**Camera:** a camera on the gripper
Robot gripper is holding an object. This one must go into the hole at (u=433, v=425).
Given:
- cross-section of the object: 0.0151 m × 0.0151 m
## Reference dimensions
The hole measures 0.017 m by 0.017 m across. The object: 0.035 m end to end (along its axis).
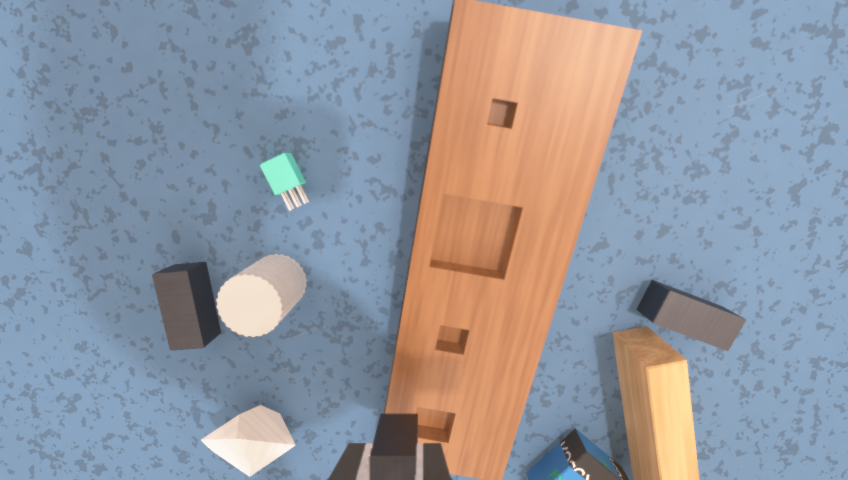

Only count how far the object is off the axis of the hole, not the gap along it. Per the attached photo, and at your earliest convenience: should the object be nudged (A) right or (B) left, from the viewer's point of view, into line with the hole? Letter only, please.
A
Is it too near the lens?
Yes
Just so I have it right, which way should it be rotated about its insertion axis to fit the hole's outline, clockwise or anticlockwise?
Clockwise
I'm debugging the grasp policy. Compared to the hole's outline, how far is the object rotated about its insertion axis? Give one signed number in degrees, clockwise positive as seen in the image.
-10°
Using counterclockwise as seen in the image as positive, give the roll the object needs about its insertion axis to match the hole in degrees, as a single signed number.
-10
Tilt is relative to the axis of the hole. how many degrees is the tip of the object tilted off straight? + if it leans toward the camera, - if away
-20°
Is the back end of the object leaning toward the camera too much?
Yes
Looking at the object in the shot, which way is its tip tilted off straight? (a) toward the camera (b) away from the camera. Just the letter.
b
